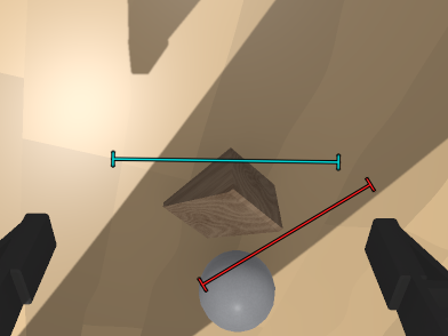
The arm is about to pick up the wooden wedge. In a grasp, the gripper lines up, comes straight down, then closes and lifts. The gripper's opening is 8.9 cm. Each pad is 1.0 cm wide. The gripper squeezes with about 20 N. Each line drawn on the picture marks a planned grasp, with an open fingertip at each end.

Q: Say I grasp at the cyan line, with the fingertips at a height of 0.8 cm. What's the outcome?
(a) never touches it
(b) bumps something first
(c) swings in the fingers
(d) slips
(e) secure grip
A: d
